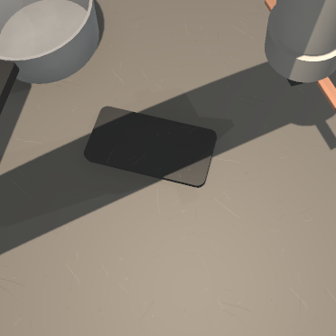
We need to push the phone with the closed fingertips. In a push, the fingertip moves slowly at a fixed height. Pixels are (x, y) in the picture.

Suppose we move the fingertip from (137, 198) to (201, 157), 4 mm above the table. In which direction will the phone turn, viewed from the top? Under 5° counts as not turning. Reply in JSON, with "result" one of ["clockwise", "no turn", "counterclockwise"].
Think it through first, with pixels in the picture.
In the picture, it goes mostly right.
The center of mass is at (151, 145).
The push's line passes below the center of mass.
Pushing right, below the center of mass, turns it counterclockwise.
Answer: {"result": "counterclockwise"}
